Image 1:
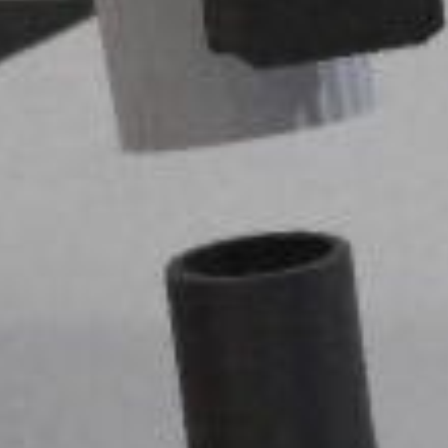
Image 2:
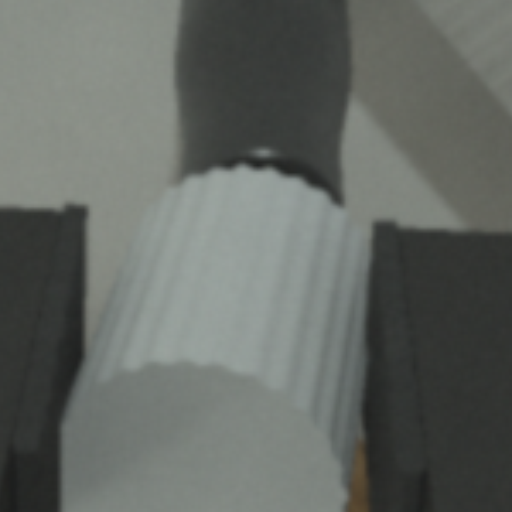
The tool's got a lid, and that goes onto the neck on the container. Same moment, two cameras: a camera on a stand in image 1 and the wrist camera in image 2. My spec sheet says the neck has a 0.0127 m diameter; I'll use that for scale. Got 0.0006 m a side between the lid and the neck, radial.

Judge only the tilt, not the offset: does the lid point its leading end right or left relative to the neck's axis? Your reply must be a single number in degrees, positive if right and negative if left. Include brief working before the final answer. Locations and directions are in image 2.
Leading end at (251, 279)
20 mm back along its center line: (204, 456)
If it were straight, that would be at (246, 454)
The difference has a component of 41.7 px left
At about 16.79 px/mm, that's 41.7 / 16.79 = 2.5 mm
Its back end leans asin(2.5 / 20) = 7° that way, so its leading end points right
=> 7
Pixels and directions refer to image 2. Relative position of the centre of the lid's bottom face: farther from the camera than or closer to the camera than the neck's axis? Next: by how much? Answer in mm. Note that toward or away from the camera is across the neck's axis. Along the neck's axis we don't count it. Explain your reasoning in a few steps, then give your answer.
Image 2: leading end at (251, 279), neck at (260, 229)
Image 1: leading end at (251, 127), neck at (257, 255)
Let g be the gap along the axis, d the offset away from image 2's camera, and s the offset to the right in image 2
s ≈ -0.6 mm
In image 2 it looks 3.4 mm out along the axis: 0.49 g + 0.87 d = 3.4
In image 1 it looks 8.5 mm out along the axis: 0.97 g - 0.06 d - 0.24 s = 8.5
Solving: g = 8.6 mm, d = -0.9 mm
=> 0.9 mm closer
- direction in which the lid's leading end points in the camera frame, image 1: [0.17, 0.98, 0.09]
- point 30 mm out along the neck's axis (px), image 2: (255, 481)
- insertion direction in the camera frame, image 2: [0.04, -0.33, 0.94]
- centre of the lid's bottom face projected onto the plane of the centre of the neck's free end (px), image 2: (252, 218)
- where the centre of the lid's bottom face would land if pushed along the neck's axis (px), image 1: (267, 251)
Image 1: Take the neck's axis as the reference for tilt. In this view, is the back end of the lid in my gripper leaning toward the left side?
Yes
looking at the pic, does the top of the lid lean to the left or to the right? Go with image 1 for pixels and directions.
left
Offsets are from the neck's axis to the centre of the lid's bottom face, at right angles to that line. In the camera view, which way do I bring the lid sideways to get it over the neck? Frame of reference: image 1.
To the left
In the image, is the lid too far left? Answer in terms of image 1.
No
